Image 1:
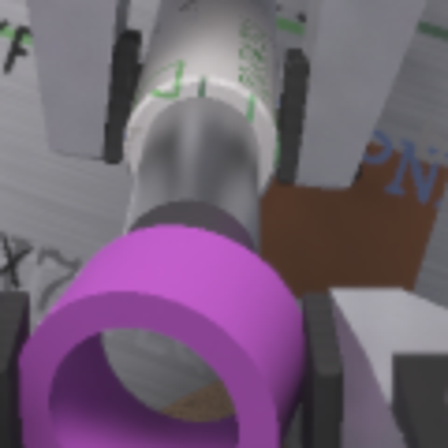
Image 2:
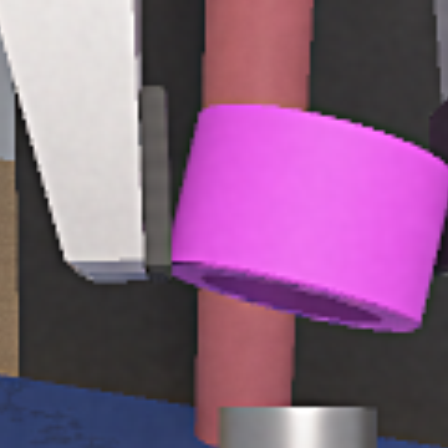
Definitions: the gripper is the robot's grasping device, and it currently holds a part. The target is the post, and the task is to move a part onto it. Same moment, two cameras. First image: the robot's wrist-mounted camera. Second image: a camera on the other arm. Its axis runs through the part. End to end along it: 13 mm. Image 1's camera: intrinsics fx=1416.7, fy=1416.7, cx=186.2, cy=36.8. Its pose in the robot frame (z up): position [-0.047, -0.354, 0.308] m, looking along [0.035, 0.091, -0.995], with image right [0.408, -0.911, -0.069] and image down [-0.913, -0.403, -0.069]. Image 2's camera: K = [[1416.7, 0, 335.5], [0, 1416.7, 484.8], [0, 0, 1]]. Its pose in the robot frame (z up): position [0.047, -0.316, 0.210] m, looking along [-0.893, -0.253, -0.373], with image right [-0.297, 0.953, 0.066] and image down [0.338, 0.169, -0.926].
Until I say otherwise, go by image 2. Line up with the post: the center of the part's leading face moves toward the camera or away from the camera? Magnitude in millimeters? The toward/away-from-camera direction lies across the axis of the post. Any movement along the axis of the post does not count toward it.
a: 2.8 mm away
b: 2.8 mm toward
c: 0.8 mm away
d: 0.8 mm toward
b
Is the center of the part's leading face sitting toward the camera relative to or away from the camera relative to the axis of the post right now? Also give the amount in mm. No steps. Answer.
away, 2.8 mm
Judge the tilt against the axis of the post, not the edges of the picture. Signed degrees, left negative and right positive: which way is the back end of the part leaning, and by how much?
+13°
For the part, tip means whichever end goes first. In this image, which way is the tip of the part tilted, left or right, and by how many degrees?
Left, 13 degrees
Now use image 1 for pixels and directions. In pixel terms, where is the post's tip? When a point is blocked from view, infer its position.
[188, 265]
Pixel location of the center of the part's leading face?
[186, 341]
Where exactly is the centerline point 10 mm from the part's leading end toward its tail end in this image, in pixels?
[154, 397]
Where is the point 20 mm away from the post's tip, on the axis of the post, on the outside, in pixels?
[175, 372]
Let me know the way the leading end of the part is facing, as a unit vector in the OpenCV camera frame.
[0.27, -0.28, 0.92]
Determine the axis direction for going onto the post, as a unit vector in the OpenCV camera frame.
[0.05, -0.29, 0.96]
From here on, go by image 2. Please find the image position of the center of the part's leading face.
[291, 299]
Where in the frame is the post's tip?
[297, 408]
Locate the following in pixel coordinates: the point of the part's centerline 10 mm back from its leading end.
[317, 187]
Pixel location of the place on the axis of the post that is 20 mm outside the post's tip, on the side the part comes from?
[299, 172]
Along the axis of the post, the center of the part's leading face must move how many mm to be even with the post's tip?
9.5 mm
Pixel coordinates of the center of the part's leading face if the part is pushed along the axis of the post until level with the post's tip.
[290, 409]
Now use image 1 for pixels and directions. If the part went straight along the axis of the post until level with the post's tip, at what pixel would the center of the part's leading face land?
[191, 292]
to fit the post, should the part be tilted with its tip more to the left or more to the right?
left
